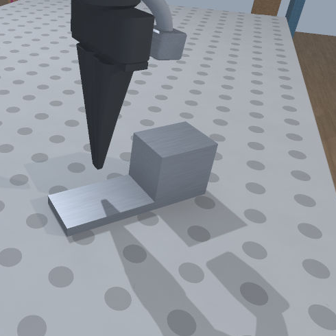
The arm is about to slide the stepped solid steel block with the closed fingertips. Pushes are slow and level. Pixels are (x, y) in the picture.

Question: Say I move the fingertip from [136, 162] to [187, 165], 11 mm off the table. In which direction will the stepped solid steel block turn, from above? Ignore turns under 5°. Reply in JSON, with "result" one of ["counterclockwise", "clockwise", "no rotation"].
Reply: {"result": "clockwise"}
